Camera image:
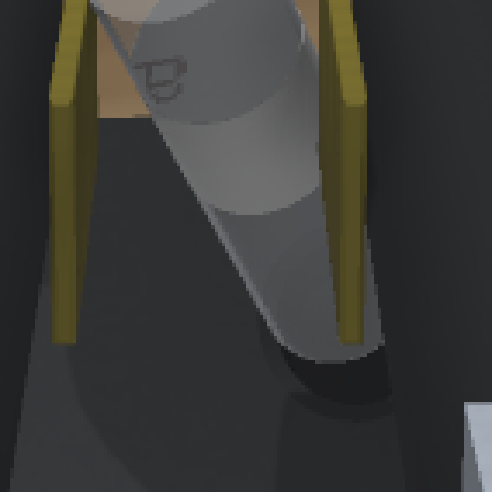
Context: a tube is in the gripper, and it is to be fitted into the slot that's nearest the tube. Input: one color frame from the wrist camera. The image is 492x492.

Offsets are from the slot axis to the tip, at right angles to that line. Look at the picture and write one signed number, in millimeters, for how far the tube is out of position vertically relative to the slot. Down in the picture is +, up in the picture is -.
-0.8 mm
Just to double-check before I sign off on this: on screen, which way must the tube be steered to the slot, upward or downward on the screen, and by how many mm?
Downward, 0.8 mm
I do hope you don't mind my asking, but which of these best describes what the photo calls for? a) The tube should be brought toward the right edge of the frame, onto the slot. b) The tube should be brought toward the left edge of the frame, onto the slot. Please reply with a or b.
a
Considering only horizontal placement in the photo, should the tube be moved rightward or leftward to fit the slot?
It should be moved rightward.
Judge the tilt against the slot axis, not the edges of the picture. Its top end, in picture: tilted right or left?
left
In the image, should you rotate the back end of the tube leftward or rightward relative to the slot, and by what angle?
Rightward, 11°
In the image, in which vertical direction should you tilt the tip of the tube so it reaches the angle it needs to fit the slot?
Up
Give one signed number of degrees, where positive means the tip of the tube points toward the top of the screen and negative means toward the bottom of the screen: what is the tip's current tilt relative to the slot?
-21
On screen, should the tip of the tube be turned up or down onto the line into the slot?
up
